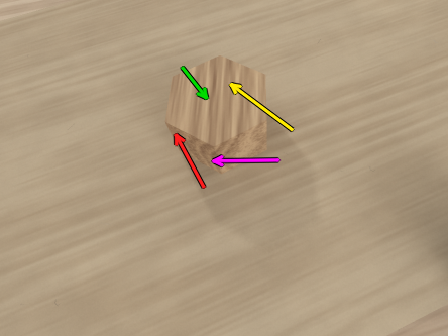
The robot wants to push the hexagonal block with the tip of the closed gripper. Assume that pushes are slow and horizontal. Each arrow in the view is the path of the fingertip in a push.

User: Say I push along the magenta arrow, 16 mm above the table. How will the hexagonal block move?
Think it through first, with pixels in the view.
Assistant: The push goes from [278, 160] to [213, 161].
In the view, it goes mostly left.
The center of mass is at [220, 114].
The push's line passes below the center of mass.
Pushing left, below the center of mass, turns it clockwise.
Answer: It slides, and turns clockwise by about 15° (seen from above).
